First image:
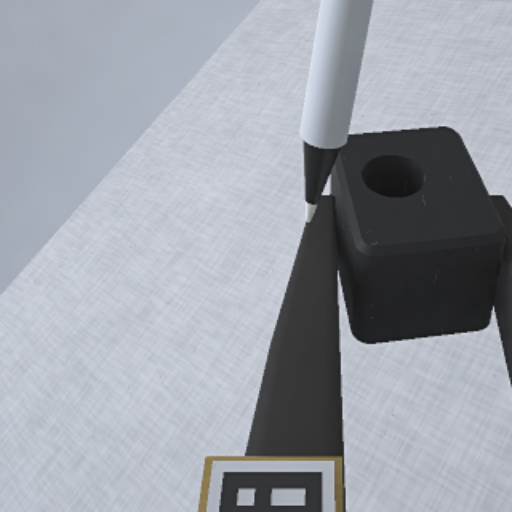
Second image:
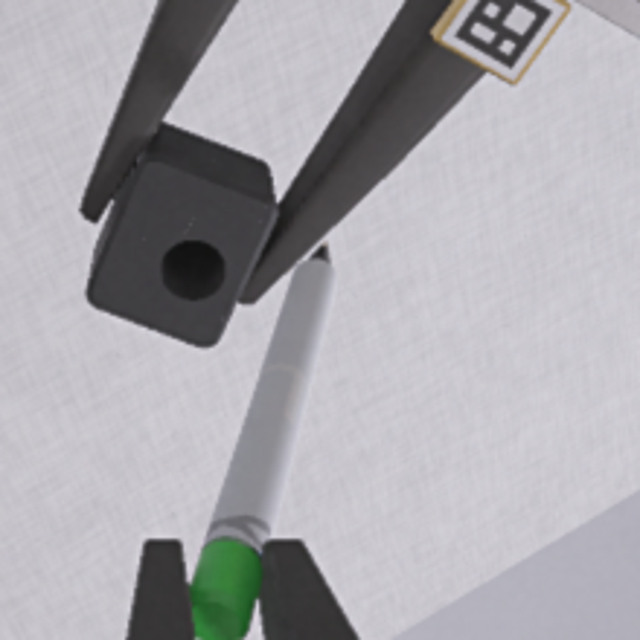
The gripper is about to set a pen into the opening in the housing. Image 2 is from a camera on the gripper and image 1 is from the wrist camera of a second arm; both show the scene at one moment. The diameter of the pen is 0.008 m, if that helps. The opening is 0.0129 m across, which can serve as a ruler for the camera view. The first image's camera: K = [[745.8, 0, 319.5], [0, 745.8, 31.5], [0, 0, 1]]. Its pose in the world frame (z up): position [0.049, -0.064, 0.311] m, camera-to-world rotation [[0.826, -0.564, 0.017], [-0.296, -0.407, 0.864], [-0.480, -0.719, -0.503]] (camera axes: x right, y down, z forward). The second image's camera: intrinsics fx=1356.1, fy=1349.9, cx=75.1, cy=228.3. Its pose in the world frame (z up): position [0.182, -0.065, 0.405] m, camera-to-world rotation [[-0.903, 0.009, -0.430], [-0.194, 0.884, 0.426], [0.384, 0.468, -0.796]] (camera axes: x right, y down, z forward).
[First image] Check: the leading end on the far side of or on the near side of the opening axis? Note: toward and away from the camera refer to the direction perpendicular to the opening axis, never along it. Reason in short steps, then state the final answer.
The first image: leading end at (308, 220), opening at (393, 175)
The second image: leading end at (325, 242), opening at (193, 270)
Let g be the gap along the axis, d the offset away from the first image's camera, and s the offset to the right in the first image
s ≈ -15.6 mm
In the first image it looks -9.1 mm out along the axis: 0.75 g + 0.66 d + 0.04 s = -9.1
In the second image it looks 24.6 mm across the axis (right is positive): -0.56 d - 0.83 s = 24.6
Solving: g = 7.0 mm, d = -20.8 mm
Answer: near side
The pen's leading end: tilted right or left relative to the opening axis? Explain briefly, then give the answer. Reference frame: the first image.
Leading end at (308, 220)
30 mm back along its center line: (335, 66)
If it were straight, that would be at (308, 77)
The difference has a component of 25.6 px right
At about 6.38 px/mm, that's 25.6 / 6.38 = 4.0 mm
Its rear end leans asin(4.0 / 30) = 8° that way, so its leading end points left
Answer: left
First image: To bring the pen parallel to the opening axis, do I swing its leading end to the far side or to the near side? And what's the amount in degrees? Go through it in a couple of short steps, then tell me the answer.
If it were straight, the pen would be seen about 45° from end-on
It's seen about 54° from end-on
Its rear end leans 54 - 45 = 9° to the far side, so its leading end points to the near side
Answer: far side, 9 deg
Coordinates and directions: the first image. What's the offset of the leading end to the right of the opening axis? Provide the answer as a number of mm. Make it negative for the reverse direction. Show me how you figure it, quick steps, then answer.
Leading end at (308, 220), opening at (393, 175)
Gap along the axis ≈ 7.0 mm
Pushed straight in, it lands at (308, 249)
Its miss has a component of 81.7 px left
Scale that way ≈ 5.25 px/mm
Offset = 81.7 / 5.25 = 15.6 mm
Answer: -15.6
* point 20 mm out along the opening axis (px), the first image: (399, 94)
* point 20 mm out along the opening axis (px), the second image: (192, 310)
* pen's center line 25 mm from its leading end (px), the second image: (309, 297)
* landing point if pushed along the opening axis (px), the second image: (322, 229)
